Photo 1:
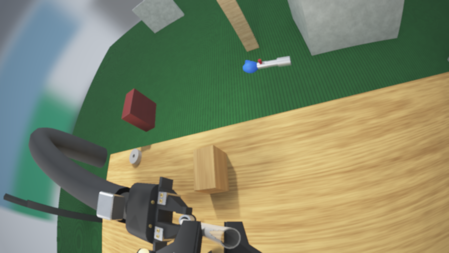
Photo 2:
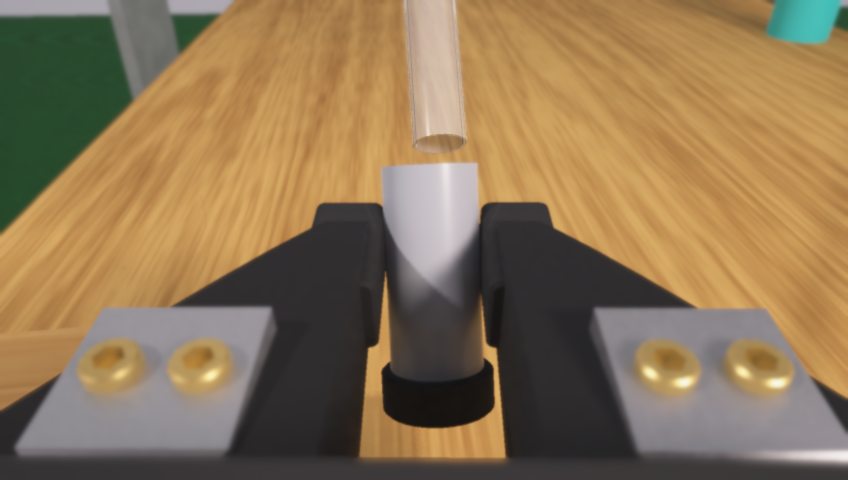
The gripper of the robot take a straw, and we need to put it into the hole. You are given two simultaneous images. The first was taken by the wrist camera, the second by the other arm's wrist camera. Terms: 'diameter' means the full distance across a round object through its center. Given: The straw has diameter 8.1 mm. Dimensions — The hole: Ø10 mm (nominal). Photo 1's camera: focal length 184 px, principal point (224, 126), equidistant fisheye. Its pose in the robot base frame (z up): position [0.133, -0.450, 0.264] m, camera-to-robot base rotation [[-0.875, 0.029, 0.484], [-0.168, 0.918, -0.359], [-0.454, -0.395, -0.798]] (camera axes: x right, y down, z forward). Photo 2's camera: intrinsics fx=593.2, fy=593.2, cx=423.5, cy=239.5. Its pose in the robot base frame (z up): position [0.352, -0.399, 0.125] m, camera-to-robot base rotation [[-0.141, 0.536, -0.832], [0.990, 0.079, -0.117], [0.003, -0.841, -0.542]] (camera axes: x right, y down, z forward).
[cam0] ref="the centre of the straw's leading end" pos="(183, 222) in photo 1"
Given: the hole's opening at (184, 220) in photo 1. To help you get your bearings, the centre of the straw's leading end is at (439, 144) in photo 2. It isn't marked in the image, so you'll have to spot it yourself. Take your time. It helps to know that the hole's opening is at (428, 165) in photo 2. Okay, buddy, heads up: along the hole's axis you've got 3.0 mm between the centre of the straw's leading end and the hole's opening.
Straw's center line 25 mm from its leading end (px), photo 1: (186, 223)
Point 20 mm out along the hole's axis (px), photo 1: (180, 221)
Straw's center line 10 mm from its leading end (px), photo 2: (435, 82)
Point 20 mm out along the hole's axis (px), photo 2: (423, 28)
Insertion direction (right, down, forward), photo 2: [0.04, 0.99, 0.10]
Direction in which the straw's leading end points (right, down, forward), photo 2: [0.06, 0.98, -0.21]
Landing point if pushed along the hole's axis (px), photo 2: (440, 164)
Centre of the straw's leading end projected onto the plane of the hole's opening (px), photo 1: (184, 222)
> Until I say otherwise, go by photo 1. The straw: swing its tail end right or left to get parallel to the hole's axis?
Left
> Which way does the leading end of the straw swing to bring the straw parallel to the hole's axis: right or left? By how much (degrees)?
18° right
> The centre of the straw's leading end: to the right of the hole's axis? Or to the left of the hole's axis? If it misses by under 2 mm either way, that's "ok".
ok
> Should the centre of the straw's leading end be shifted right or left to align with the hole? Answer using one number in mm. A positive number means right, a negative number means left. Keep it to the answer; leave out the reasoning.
0
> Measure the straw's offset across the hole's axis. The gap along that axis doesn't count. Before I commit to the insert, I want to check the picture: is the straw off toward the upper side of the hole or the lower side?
It's off toward the lower side in the picture.
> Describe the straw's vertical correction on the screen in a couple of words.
Move it up
